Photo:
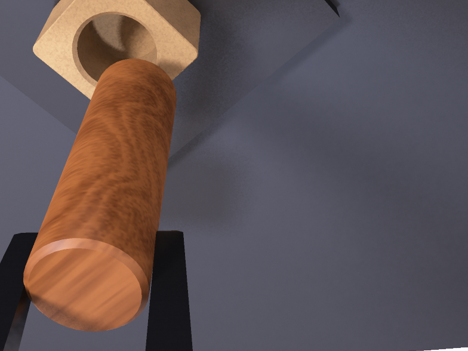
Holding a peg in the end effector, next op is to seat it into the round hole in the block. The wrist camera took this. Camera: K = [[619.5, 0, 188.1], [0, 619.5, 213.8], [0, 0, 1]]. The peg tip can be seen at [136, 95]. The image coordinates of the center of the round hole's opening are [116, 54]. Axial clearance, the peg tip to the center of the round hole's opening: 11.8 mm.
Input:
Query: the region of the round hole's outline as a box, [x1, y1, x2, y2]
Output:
[76, 16, 156, 90]

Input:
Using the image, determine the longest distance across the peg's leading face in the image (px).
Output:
72

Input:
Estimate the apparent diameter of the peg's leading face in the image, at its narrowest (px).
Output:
65

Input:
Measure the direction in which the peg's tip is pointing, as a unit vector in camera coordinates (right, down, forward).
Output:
[0.05, -0.59, 0.80]

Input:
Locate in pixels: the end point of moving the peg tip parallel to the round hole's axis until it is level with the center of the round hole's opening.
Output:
[140, 78]

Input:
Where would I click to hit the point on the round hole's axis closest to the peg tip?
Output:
[111, 70]

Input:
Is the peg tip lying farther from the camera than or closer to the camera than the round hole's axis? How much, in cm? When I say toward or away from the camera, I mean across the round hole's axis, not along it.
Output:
0.67 cm farther

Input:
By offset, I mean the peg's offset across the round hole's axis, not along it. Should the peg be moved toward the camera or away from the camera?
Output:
toward the camera

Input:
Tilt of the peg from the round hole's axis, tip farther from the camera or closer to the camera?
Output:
farther

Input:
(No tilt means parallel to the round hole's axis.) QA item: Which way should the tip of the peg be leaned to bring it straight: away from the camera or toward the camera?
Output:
The tip should be leaned 4.2° toward the camera.

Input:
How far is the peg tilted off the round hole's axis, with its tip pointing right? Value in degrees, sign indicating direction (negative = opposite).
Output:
1.4
